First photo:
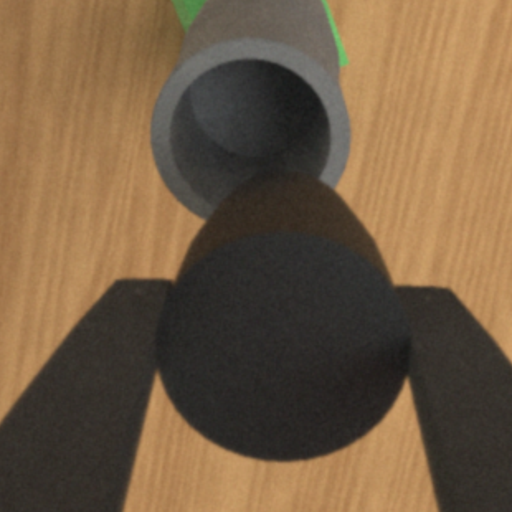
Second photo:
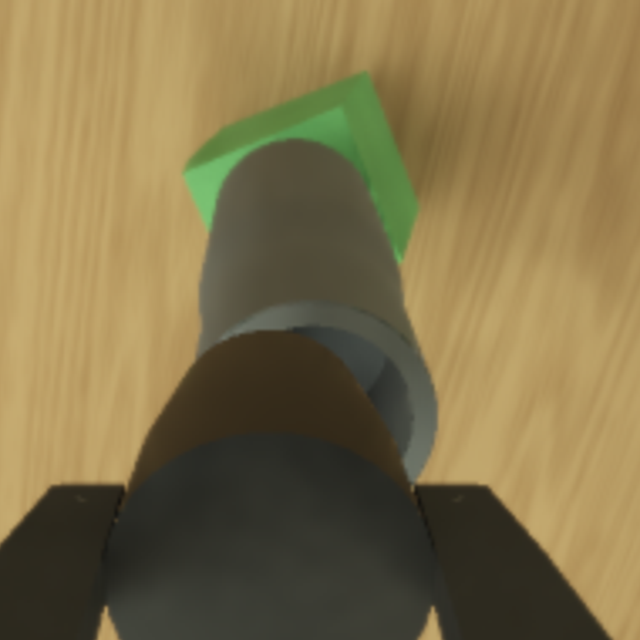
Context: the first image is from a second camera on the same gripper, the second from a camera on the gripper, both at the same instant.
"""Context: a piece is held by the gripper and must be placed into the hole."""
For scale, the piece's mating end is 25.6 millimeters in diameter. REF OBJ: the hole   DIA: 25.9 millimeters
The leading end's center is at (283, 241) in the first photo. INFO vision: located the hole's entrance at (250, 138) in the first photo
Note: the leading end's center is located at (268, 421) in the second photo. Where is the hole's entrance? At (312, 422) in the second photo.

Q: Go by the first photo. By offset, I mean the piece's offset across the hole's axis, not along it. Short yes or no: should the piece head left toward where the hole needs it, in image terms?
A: Yes
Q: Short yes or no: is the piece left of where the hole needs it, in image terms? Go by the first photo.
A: No
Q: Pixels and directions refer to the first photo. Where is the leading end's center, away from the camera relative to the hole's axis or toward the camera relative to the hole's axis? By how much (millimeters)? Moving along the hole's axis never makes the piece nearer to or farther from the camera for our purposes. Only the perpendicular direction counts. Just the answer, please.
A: 8.7 mm away
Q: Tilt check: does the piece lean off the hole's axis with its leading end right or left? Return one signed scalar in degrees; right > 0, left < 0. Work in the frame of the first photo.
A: 0
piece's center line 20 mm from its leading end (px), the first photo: (283, 301)
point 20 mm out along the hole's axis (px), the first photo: (245, 177)
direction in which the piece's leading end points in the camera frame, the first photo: [0.00, -0.31, 0.95]
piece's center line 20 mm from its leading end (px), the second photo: (269, 509)
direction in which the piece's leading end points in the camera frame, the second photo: [0.00, -0.36, 0.93]
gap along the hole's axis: 21.3 mm
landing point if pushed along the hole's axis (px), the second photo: (268, 356)
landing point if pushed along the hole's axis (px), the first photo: (283, 192)
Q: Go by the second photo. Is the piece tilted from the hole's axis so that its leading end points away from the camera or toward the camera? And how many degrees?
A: 1° toward
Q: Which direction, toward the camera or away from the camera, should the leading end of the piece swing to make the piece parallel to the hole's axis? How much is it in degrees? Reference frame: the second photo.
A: 1° away
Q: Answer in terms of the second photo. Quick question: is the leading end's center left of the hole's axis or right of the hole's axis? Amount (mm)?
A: 5.1 mm left
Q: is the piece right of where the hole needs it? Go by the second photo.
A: no
